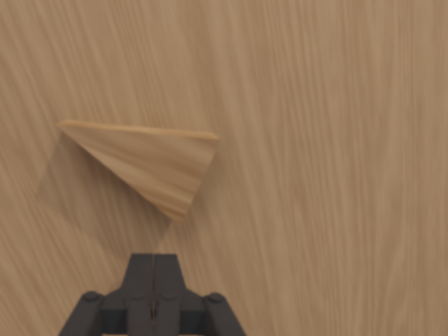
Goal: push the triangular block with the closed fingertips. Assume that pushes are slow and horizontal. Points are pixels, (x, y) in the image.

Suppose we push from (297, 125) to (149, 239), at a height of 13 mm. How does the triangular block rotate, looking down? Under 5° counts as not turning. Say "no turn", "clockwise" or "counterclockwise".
clockwise
